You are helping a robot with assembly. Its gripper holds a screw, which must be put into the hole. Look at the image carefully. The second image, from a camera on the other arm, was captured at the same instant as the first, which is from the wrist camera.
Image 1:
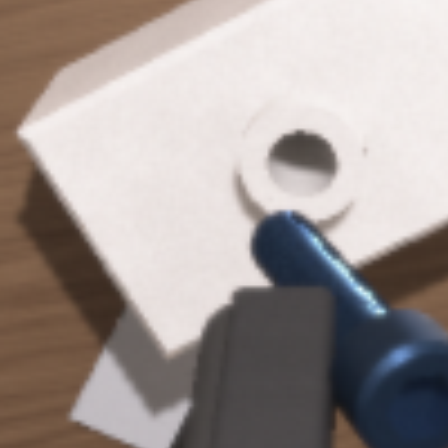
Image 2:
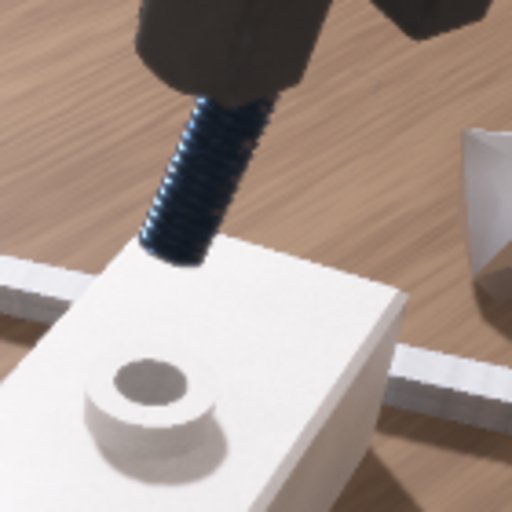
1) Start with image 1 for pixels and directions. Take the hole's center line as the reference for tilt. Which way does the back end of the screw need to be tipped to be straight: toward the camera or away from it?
The back end needs to be tipped away from the camera.
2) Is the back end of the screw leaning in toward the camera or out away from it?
toward
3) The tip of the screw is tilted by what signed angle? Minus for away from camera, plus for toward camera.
-5°
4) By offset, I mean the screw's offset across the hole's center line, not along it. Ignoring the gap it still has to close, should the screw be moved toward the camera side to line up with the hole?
Yes
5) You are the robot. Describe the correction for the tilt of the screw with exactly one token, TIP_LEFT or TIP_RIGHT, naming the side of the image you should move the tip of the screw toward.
TIP_RIGHT
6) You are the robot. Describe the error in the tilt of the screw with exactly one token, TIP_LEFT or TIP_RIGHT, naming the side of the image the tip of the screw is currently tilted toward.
TIP_LEFT
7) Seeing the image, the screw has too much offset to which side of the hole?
The left
